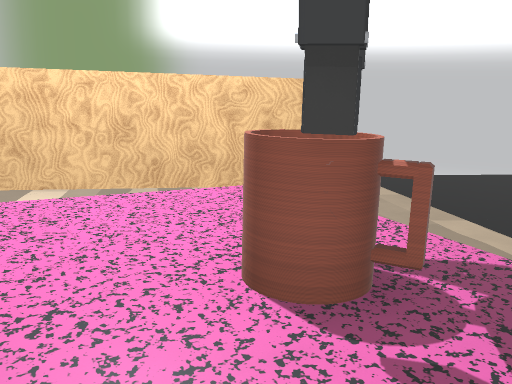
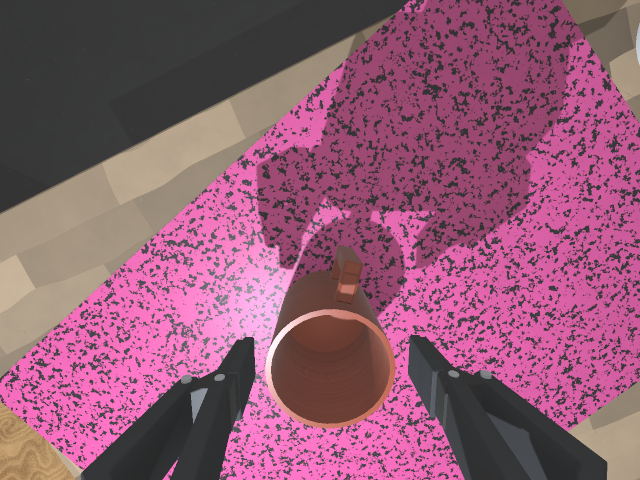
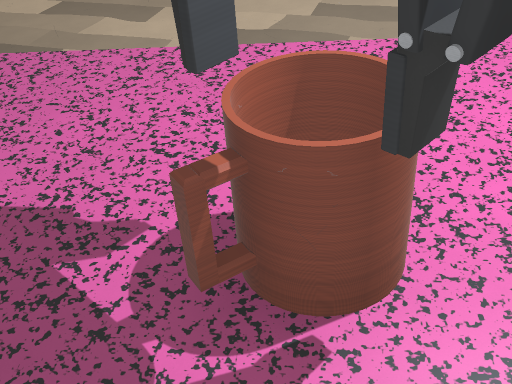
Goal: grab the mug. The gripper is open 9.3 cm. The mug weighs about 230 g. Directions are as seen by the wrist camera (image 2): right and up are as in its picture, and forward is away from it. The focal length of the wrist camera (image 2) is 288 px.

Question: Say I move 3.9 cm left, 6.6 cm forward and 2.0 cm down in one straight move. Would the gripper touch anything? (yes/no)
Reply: yes

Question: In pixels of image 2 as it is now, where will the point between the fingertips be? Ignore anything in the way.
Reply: (281, 347)

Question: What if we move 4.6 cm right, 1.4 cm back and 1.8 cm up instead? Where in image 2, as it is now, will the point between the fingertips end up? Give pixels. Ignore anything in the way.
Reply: (416, 334)

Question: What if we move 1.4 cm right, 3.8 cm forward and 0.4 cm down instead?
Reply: (348, 341)
